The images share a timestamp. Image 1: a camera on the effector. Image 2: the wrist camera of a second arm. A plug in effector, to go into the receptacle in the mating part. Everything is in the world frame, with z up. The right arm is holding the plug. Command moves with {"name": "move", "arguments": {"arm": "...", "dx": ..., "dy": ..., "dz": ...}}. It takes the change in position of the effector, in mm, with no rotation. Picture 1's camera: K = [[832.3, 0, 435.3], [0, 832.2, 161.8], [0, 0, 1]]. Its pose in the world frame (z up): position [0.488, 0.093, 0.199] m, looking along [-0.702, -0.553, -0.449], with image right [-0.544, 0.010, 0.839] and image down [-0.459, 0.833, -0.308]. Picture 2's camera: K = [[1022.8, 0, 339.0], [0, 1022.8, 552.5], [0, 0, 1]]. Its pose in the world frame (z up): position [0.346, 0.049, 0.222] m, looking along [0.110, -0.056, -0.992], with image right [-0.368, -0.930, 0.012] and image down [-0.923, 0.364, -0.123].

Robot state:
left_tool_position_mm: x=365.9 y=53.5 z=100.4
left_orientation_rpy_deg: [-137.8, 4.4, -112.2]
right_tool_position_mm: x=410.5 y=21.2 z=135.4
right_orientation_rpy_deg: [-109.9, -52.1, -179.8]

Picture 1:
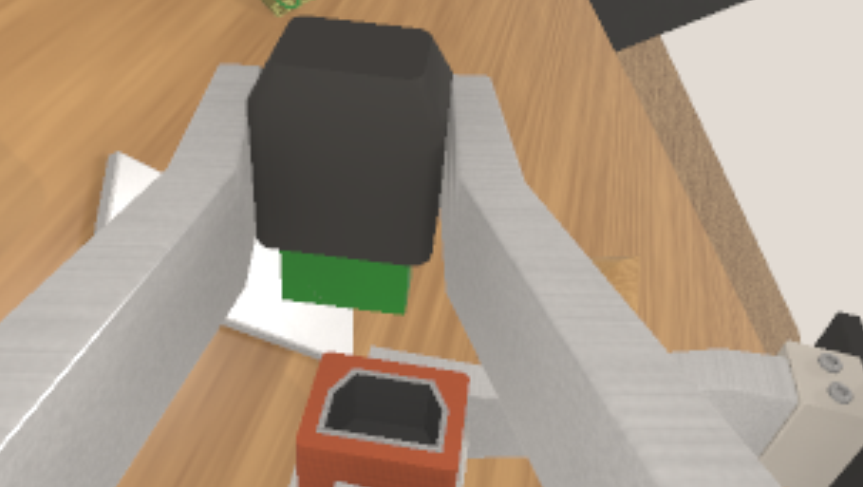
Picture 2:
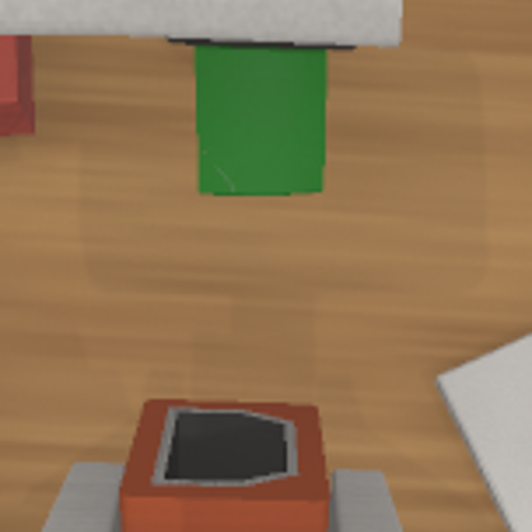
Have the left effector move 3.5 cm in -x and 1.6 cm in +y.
{"name": "move", "arguments": {"arm": "left", "dx": -35.0, "dy": 16.0, "dz": 0.0}}
